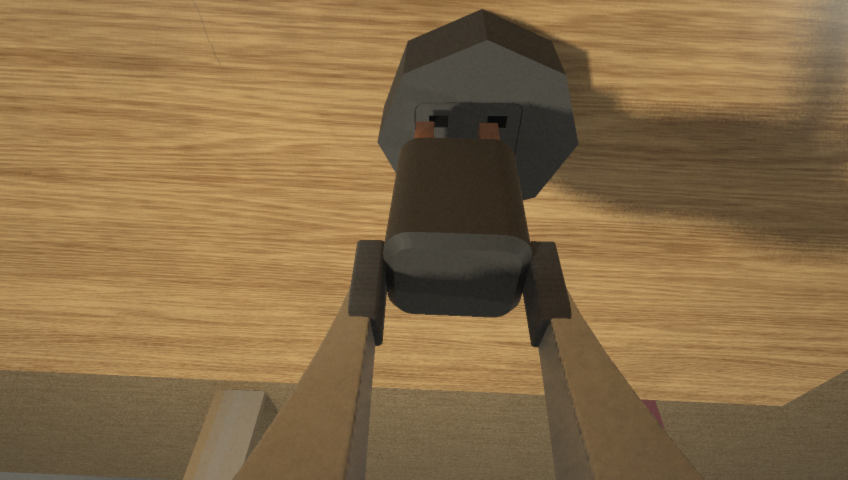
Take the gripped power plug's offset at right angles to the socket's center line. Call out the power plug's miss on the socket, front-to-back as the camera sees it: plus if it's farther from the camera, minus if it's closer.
-5.0 mm
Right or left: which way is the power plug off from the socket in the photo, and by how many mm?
Left, 4.2 mm
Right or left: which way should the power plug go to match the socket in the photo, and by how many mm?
Right, 4.2 mm
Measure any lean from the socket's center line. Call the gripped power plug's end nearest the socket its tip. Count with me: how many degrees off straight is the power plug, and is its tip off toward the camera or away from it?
3 degrees, away from the camera.
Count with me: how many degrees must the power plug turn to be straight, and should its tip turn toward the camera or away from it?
3 degrees, toward the camera.
